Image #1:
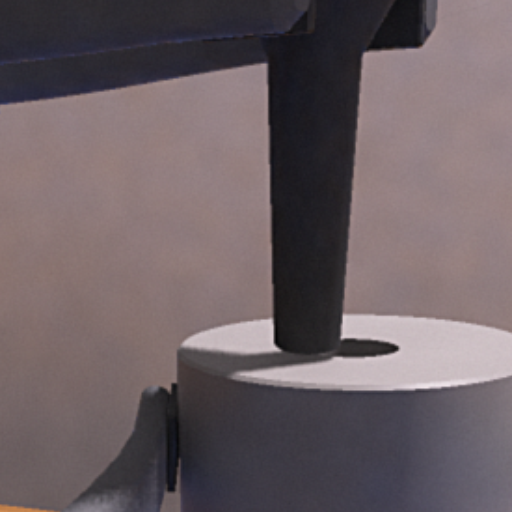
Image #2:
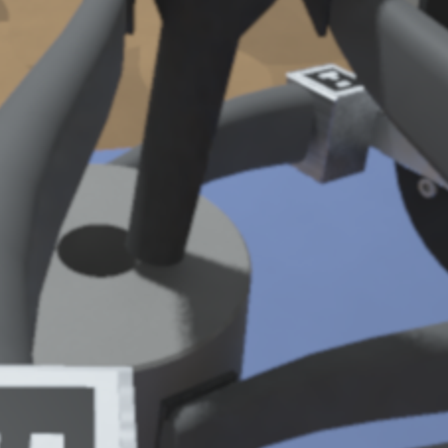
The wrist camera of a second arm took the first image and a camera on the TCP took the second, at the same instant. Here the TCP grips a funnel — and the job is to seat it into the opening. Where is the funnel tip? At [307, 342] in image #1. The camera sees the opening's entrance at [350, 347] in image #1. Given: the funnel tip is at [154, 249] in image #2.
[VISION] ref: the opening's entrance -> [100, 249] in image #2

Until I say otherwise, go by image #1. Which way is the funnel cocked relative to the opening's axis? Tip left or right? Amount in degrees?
1 degree left
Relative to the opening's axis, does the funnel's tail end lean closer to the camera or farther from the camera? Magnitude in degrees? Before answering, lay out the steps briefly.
If it were straight, the funnel would be seen about 79° from end-on
It's seen about 69° from end-on
Its tail end leans 79 - 69 = 10° closer to the camera, so its tip points farther from the camera
=> 10 degrees closer
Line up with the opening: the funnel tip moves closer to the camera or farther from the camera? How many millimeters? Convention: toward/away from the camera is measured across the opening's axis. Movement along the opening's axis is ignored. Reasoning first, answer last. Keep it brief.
Image #1: tip at [307, 342], opening at [350, 347]
Image #2: tip at [154, 249], opening at [100, 249]
Let g be the gap along the axis, d the offset away from image #1's camera, and s the offset to the right in image #1
s ≈ -6.6 mm
In image #1 it looks 0.8 mm out along the axis: 0.98 g + 0.2 d = 0.8
In image #2 it looks 9.0 mm across the axis (right is positive): -0.86 d - 0.51 s = 9.0
Solving: g = 2.2 mm, d = -6.6 mm
=> 6.6 mm farther
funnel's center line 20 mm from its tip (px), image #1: [310, 206]
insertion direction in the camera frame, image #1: [0.02, 0.95, 0.31]
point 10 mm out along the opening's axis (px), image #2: [101, 200]
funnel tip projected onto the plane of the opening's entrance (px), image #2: [154, 259]
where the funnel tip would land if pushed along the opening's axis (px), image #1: [306, 356]
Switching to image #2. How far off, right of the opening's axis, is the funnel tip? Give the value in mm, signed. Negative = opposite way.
9.1
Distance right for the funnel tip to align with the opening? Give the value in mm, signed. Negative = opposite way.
-9.1
